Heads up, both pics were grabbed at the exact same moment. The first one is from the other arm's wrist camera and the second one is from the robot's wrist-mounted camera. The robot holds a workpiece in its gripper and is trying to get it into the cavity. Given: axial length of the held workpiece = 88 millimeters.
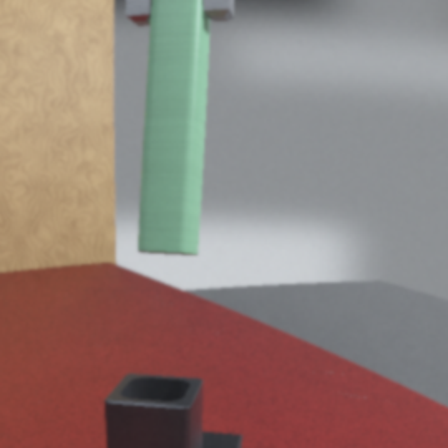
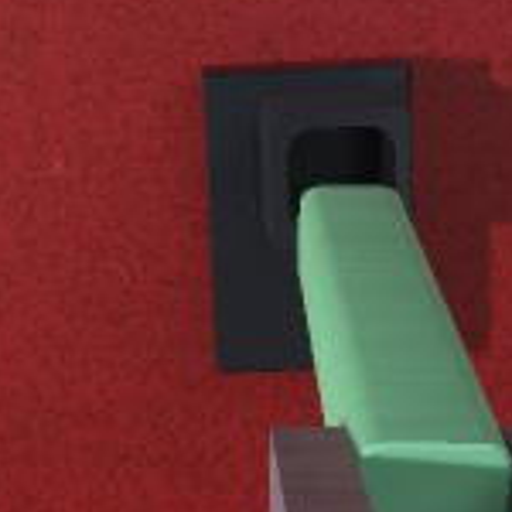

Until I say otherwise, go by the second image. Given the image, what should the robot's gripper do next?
Tilt the workpiece's back end 8° up in the image, pivoting on its tip. Turn it 3° counterclockwise, as seen from its back end. Move the workpiece 4.1 mm right. Then push it straight in.
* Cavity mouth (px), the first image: [155, 388]
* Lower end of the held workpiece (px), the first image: [168, 254]
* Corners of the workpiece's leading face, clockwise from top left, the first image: [136, 252], [187, 254], [198, 256], [151, 253]
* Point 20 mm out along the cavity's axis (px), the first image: [155, 331]
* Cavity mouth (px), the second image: [341, 180]
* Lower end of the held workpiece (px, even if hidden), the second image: [348, 233]
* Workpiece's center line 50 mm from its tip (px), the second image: [385, 360]
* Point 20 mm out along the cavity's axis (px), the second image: [354, 198]
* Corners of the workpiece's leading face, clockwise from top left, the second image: [303, 188], [399, 188], [393, 277], [300, 277]
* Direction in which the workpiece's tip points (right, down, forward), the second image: [0.02, -0.39, 0.92]
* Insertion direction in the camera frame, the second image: [0.00, -0.25, 0.97]
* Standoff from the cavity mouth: 45.3 mm
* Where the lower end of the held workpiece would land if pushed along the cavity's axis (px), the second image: [321, 188]
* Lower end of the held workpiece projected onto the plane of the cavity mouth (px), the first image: [168, 388]
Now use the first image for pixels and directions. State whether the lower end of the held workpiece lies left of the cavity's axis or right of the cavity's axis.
Right
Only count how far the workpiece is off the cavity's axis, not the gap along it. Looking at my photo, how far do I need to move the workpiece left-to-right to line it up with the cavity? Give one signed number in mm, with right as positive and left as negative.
-4.4 mm
